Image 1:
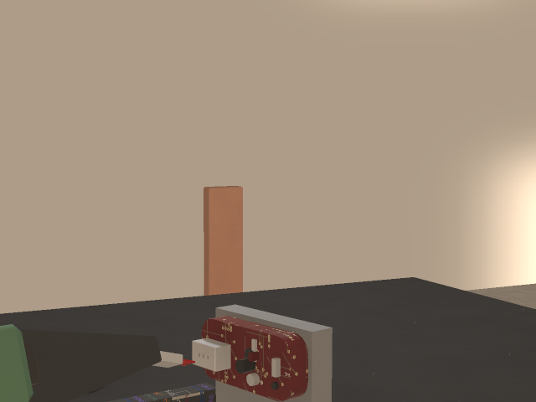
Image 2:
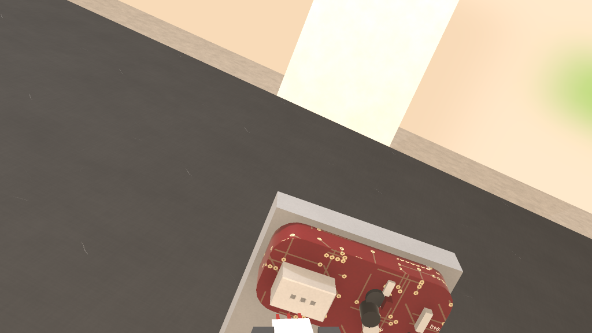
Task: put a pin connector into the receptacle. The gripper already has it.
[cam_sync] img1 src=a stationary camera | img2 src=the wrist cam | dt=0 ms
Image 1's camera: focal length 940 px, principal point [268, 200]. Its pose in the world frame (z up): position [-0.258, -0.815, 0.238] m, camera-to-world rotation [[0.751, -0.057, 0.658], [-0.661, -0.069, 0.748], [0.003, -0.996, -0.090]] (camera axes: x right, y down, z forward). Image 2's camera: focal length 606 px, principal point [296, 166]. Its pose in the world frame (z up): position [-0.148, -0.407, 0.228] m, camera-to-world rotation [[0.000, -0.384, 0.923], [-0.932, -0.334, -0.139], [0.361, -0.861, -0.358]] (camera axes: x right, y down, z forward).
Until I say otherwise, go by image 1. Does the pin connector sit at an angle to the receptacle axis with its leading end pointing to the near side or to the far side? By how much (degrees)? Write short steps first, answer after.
Leading end at [190, 363]
10 mm back along its center line: [173, 360]
If it were straight, that would be at [173, 366]
The difference has a component of 0.9 px to the near side
At about 1.16 px/mm, that's 0.9 / 1.16 = 0.8 mm
Its tail end leans asin(0.8 / 10) = 5° that way, so its leading end points to the far side
So: 5° to the far side
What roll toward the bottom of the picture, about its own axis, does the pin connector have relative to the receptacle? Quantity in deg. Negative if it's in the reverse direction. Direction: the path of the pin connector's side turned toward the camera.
-21
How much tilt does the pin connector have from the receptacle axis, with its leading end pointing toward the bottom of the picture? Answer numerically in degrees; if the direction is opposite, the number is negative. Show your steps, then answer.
Leading end at [190, 363]
10 mm back along its center line: [173, 360]
If it were straight, that would be at [173, 366]
The difference has a component of 5.7 px toward the top of the picture
At about 2.08 px/mm, that's 5.7 / 2.08 = 2.7 mm
Its tail end leans asin(2.7 / 10) = 16° that way, so its leading end points toward the bottom of the picture
So: 16
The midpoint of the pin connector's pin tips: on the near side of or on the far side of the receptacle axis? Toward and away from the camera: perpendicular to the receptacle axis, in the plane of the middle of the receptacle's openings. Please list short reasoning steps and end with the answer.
Image 1: leading end at [190, 363], receptacle at [203, 356]
Image 2: leading end at [288, 315], receptacle at [302, 300]
Let g be the gap along the axis, d the offset away from image 1's camera, and s the offset downward in image 1
s ≈ 2.1 mm
In image 1 it looks 7.0 mm out along the axis: 0.81 g + 0.59 d = 7.0
In image 2 it looks -4.8 mm across the axis (right is positive): -1.0 d - 0.07 s = -4.8
Solving: g = 5.3 mm, d = 4.7 mm
So: Far side
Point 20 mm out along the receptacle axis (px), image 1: [170, 363]
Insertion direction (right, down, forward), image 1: [0.75, -0.06, 0.66]
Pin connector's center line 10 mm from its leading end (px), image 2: [290, 326]
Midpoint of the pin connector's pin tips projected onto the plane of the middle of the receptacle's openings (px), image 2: [288, 305]
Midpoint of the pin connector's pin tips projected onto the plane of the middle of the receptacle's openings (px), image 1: [198, 361]
